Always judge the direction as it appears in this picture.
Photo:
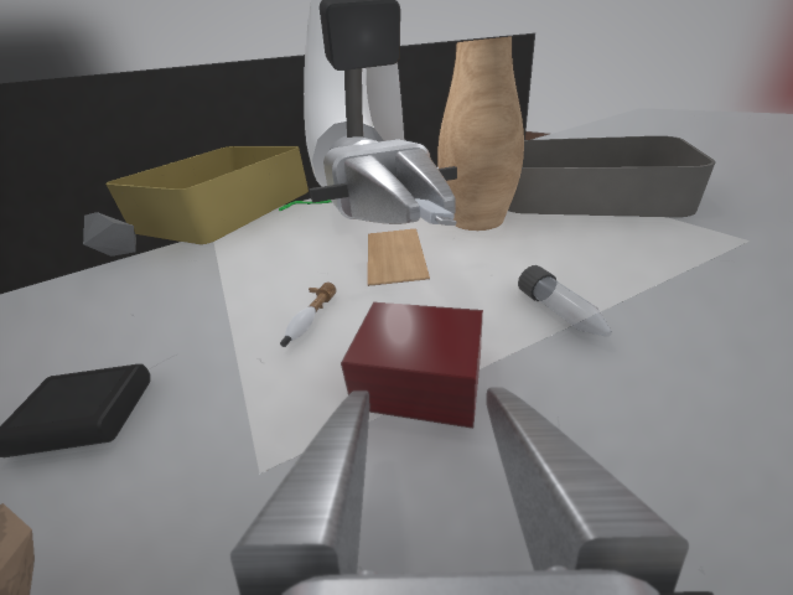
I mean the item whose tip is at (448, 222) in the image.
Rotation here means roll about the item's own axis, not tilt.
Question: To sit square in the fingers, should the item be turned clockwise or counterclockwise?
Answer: Counterclockwise

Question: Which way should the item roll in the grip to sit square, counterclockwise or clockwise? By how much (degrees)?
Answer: Counterclockwise, 13.8°

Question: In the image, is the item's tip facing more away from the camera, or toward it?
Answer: Toward
